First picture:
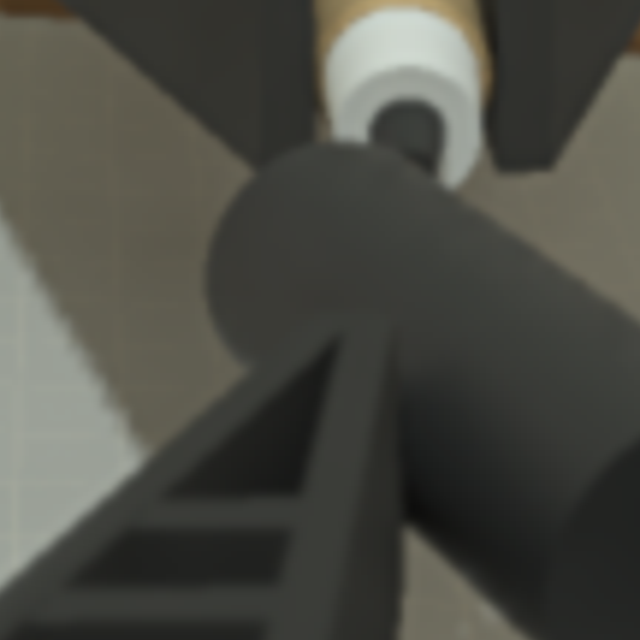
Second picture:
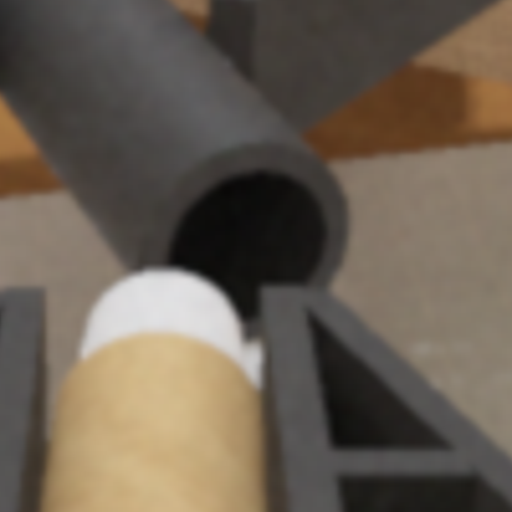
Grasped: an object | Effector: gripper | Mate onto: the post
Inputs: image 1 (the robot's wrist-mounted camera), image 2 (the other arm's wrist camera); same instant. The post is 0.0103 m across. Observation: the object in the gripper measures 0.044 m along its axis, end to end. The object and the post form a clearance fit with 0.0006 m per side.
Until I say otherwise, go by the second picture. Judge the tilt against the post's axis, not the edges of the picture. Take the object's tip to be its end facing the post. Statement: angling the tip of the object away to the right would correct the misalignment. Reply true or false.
false
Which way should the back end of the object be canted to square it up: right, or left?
It should be canted right.
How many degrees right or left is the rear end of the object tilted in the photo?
21° left.
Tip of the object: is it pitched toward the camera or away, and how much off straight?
Away, 4°
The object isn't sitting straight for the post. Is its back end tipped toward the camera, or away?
Toward
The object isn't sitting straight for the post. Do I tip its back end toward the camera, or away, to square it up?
Away
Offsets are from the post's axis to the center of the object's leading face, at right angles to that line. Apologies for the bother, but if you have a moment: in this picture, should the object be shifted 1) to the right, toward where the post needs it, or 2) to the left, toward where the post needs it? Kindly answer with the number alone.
2
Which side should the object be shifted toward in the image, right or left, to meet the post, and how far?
Left, 5 mm
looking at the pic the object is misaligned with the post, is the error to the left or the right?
to the right
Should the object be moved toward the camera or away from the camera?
toward the camera
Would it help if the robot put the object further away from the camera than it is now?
No
